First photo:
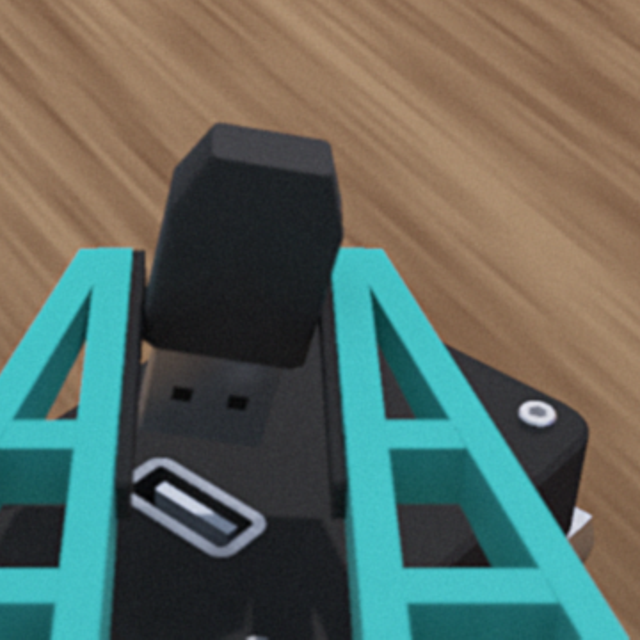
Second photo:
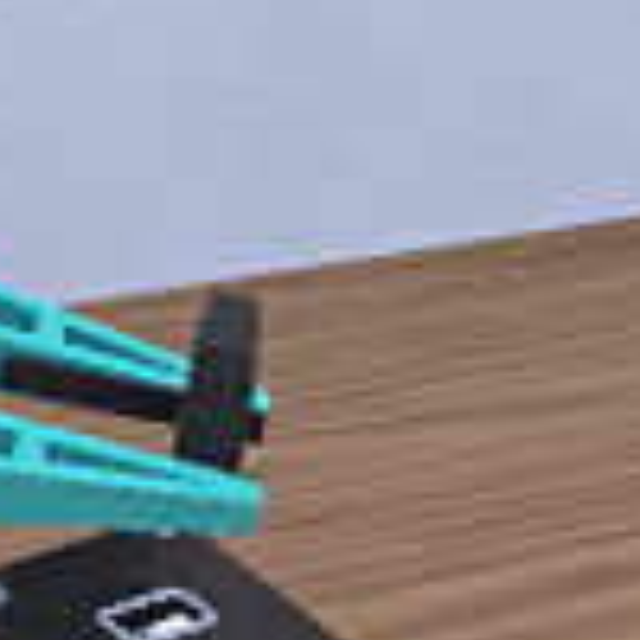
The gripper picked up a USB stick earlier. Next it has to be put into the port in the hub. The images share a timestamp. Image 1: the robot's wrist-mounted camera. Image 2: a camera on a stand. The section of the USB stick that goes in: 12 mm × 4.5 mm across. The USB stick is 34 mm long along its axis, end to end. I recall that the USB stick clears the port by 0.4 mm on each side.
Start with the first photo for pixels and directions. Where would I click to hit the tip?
(199, 423)

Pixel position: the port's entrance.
(190, 506)

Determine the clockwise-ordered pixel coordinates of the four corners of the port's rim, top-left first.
(124, 489), (160, 464), (256, 523), (221, 550)

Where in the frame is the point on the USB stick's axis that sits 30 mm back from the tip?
(263, 181)

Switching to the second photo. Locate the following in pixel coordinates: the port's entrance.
(157, 617)

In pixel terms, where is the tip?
(185, 550)

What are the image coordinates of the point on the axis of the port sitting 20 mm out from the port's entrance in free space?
(205, 475)

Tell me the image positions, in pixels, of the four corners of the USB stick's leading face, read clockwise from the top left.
(171, 515), (209, 521), (200, 587), (162, 580)

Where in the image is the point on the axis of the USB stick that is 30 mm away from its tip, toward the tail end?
(228, 347)

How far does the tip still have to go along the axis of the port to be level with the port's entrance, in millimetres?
9.9 mm

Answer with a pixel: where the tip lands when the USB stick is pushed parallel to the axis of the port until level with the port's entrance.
(162, 621)

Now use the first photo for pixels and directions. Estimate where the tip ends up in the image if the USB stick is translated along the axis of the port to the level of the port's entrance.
(195, 502)

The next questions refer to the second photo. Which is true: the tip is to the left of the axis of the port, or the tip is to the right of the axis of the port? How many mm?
Right, 0.7 mm

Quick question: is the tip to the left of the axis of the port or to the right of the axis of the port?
Right

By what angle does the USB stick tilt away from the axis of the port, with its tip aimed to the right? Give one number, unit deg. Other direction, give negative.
5

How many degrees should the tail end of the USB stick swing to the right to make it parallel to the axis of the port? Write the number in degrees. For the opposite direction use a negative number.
5

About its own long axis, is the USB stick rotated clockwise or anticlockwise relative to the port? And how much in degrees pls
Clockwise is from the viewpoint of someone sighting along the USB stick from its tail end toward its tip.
Anticlockwise, 41°

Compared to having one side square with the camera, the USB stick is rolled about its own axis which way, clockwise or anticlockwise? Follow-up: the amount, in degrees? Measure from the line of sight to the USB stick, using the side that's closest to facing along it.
Unclear from this view: probably between 9° clockwise and 19° anticlockwise. A closer look or another angle would help.

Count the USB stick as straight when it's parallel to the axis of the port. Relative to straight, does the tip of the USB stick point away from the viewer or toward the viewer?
away

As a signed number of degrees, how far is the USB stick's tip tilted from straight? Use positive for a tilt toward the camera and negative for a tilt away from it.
-9°

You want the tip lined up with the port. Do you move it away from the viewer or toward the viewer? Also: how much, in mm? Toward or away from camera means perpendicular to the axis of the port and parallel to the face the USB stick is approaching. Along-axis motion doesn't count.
Away, 0.5 mm

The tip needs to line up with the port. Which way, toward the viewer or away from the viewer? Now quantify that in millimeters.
Away, 0.5 mm
